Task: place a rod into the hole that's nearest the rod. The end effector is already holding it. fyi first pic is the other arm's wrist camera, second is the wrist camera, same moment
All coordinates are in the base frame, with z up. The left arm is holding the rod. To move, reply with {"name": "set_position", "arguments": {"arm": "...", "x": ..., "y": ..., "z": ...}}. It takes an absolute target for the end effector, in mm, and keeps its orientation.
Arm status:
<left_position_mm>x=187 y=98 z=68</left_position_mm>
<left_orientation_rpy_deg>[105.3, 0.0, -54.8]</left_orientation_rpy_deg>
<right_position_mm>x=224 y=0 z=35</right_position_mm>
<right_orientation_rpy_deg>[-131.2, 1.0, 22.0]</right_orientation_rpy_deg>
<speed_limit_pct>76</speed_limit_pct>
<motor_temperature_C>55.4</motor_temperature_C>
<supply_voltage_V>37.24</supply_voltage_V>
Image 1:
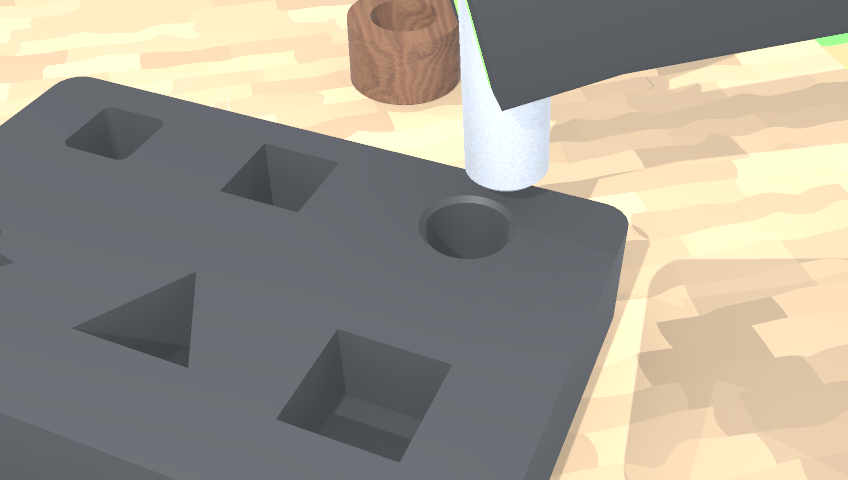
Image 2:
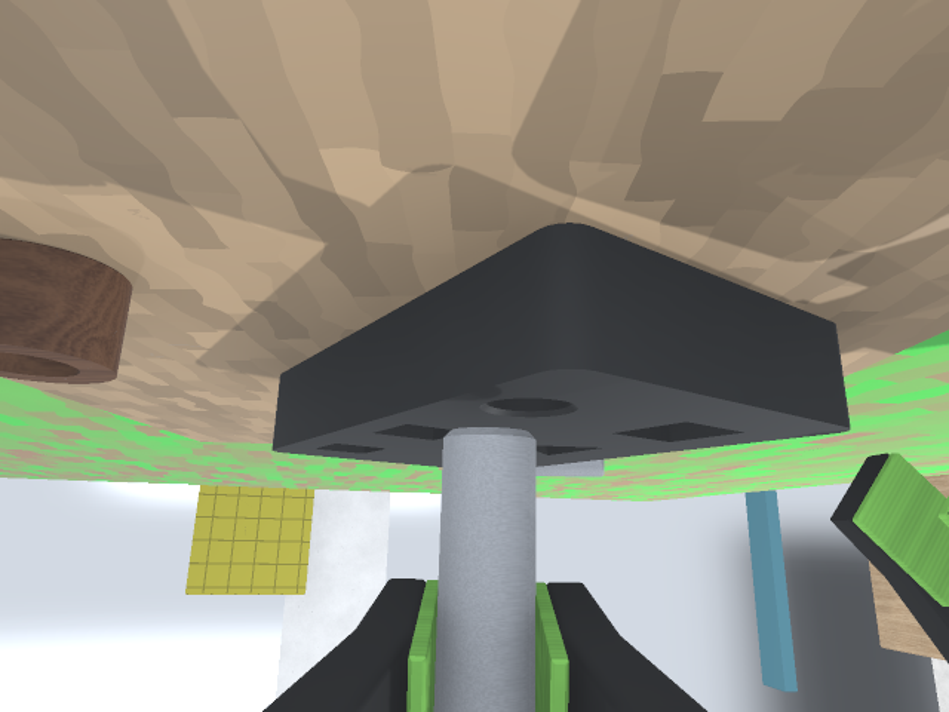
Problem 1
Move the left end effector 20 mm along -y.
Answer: {"name": "set_position", "arguments": {"arm": "left", "x": 187, "y": 78, "z": 68}}

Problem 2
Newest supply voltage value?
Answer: 37.24 V
